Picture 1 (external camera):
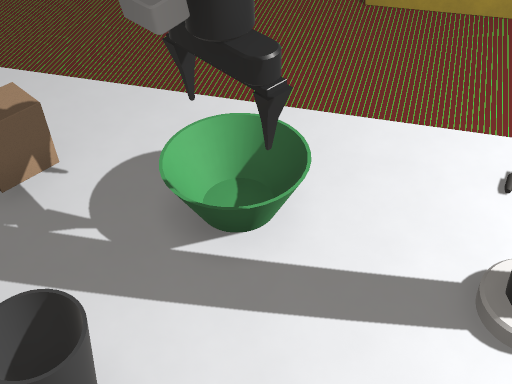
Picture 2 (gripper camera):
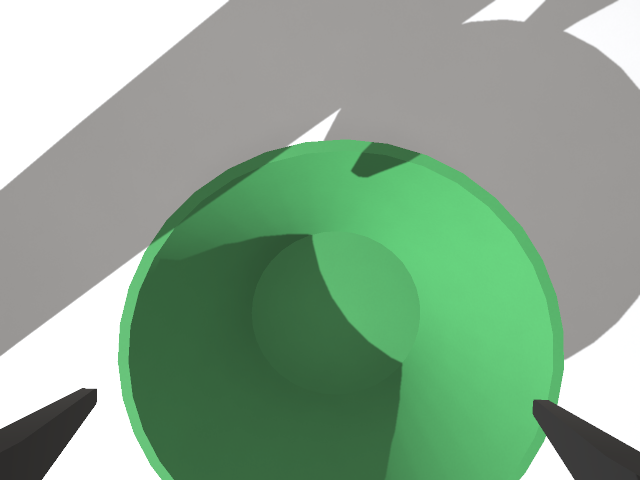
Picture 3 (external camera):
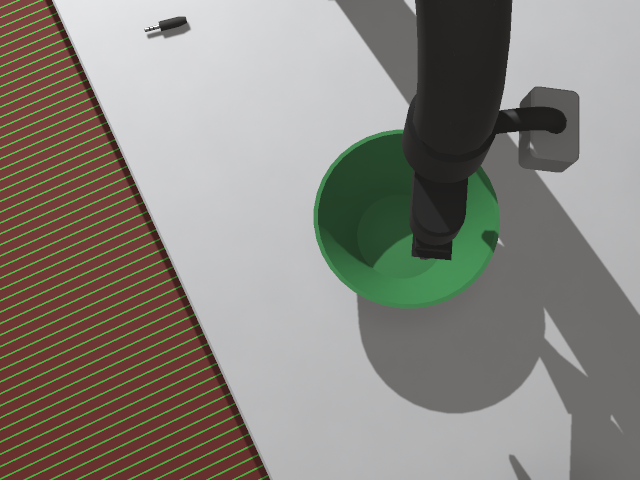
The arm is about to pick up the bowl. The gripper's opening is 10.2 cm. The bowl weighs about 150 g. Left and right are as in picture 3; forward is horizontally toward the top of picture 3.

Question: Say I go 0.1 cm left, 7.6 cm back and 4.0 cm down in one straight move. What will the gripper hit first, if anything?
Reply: Nothing
